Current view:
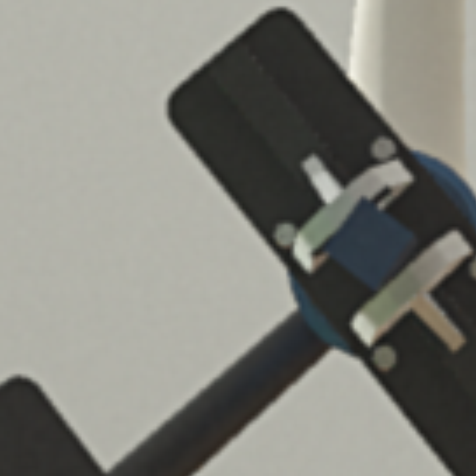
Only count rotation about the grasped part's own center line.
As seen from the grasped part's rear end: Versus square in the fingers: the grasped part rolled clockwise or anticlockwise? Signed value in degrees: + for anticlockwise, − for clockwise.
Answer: -13
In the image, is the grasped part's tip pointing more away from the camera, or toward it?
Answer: Toward
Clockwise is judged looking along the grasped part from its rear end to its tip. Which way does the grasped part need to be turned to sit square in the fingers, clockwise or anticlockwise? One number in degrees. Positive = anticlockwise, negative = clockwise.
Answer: 13
